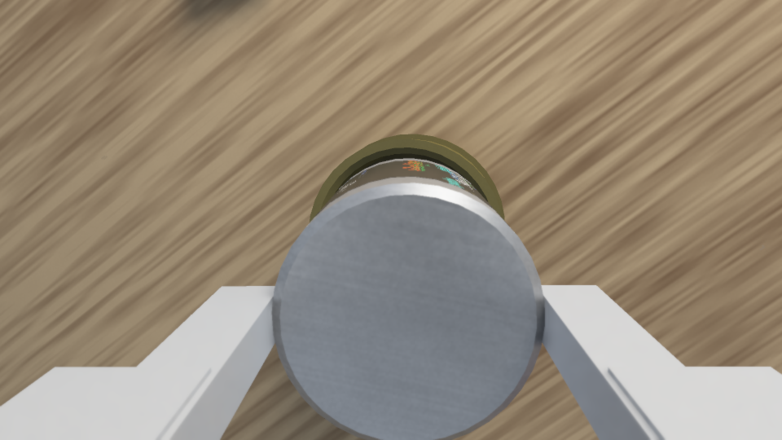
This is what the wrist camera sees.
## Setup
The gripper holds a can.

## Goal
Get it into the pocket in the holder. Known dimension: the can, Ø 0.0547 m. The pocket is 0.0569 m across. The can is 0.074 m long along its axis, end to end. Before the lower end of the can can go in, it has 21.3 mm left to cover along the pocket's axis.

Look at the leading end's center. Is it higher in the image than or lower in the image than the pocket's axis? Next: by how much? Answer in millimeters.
0.2 mm higher

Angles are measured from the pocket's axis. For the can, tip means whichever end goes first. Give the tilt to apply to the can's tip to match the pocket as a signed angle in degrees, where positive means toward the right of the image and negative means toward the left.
+5°

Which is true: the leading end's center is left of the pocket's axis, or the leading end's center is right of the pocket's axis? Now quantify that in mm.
2.5 mm right

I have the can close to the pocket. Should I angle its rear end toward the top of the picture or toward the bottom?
Top

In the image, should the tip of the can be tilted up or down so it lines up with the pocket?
down

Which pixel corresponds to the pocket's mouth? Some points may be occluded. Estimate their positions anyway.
(404, 238)

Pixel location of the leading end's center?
(407, 247)

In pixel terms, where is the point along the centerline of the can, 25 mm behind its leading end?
(407, 265)

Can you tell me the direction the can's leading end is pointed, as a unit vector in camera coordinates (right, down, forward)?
[0.02, -0.16, 0.99]

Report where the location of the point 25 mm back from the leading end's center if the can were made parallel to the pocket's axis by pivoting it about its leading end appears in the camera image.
(400, 261)

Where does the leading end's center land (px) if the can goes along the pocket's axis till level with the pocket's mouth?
(412, 237)
